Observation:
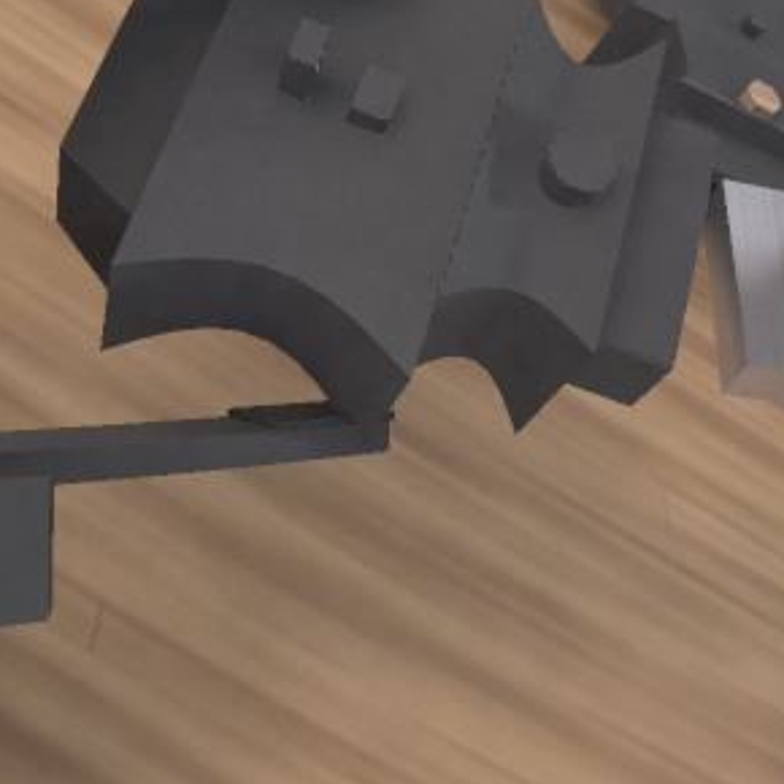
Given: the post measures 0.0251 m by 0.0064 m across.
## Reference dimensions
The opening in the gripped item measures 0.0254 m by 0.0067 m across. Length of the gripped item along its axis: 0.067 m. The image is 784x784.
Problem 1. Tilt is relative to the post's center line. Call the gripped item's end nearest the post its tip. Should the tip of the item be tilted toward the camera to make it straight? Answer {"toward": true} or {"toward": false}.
{"toward": false}

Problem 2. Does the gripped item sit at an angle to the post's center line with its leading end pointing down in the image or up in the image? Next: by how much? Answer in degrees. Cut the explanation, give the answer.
Down, 10°

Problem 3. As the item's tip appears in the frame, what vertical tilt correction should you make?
Tip tilted up

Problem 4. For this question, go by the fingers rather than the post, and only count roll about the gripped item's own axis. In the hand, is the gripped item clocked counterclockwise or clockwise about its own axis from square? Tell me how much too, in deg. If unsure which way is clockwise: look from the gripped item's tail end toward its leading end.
Counterclockwise, 30°

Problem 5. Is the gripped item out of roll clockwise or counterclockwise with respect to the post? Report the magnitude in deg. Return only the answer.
Clockwise, 9°

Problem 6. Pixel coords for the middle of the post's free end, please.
[722, 283]

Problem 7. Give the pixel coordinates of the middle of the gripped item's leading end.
[677, 269]

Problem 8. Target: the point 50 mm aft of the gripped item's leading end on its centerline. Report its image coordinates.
[263, 111]

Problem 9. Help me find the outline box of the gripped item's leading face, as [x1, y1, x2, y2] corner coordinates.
[629, 133, 721, 409]

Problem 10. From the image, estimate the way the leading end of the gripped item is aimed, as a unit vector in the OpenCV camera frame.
[0.93, 0.36, 0.02]

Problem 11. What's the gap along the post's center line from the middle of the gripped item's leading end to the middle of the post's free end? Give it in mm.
4.7 mm

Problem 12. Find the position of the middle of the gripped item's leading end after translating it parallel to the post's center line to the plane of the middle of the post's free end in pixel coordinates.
[714, 276]

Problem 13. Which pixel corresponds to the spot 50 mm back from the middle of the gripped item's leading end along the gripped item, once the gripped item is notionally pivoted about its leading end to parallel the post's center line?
[243, 190]
